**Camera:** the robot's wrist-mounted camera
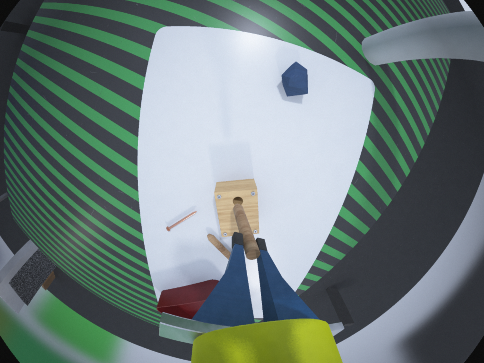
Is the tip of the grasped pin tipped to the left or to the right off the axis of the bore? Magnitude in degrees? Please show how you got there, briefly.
Tip at (237, 205)
50 mm back along its center line: (245, 232)
If it were straight, that would be at (238, 232)
The difference has a component of 6.9 px to the right
At about 1.1 px/mm, that's 6.9 / 1.1 = 6.3 mm
Its tail end leans asin(6.3 / 50) = 7° that way, so its tip points to the left
Answer: 7 degrees left
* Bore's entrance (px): (237, 201)
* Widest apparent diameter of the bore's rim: 10 px
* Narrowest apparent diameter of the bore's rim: 9 px
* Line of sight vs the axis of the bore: 28 degrees
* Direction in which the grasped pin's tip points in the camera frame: [-0.18, -0.36, 0.91]
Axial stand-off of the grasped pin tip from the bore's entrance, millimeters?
Unclear from this far: probably 7 to 29 mm. A closer look would help.
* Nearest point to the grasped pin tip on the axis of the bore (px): (238, 206)
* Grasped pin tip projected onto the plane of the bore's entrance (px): (236, 200)
